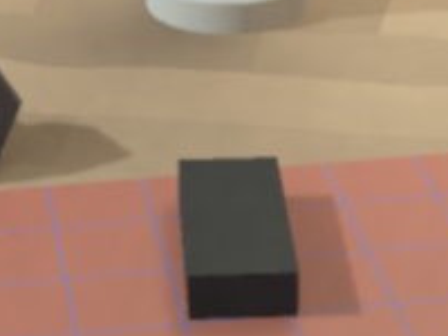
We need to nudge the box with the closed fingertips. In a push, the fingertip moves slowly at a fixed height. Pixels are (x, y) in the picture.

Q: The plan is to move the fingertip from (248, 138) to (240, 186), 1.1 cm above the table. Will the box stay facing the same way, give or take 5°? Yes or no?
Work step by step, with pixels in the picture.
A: In the picture, it goes mostly down.
The center of mass is at (235, 234).
The push's line passes through the center of mass.
Pushing down, through the center of mass, slides it with almost no turn.
Answer: Yes
